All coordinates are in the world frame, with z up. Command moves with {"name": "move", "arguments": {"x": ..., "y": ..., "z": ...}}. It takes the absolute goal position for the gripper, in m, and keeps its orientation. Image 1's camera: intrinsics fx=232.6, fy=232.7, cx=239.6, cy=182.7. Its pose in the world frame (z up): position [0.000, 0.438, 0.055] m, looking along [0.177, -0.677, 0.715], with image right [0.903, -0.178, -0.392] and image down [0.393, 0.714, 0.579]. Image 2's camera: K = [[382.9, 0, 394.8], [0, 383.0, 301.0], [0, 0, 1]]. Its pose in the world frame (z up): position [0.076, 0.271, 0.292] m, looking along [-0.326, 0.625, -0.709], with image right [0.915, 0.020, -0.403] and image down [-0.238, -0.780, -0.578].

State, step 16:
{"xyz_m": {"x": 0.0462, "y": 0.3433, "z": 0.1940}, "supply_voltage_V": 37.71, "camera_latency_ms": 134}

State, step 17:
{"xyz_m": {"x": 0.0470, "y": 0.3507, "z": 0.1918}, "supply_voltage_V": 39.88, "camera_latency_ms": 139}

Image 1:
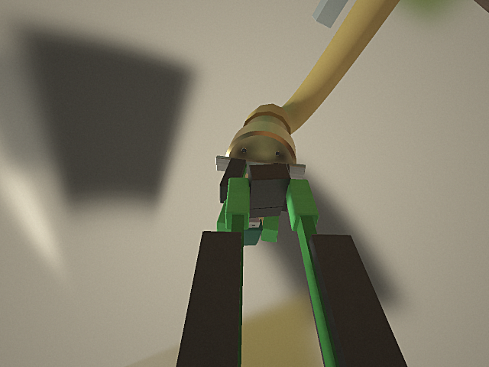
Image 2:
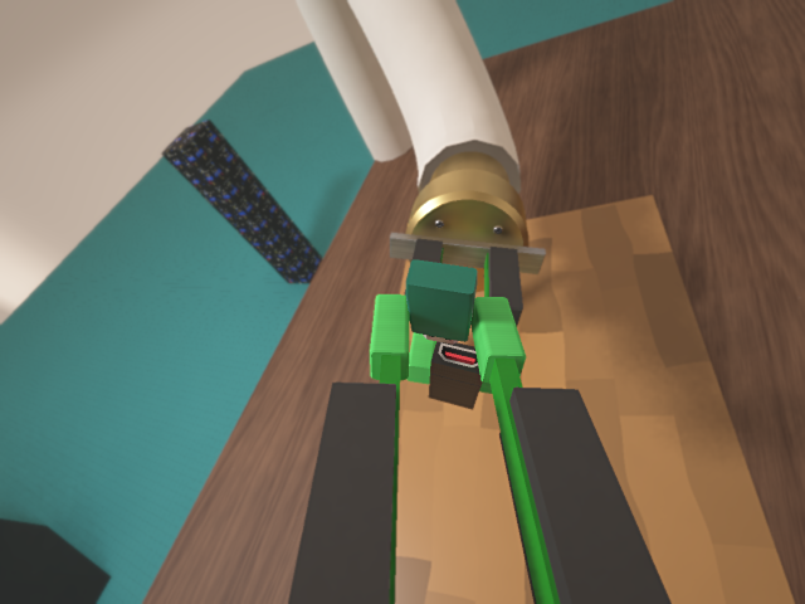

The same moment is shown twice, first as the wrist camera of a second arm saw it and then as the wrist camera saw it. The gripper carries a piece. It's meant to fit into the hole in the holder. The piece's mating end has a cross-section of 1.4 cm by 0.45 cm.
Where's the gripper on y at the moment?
0.3507 m
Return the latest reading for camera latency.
139 ms
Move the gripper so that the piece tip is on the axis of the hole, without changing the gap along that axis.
{"name": "move", "arguments": {"x": 0.0539, "y": 0.3468, "z": 0.1889}}
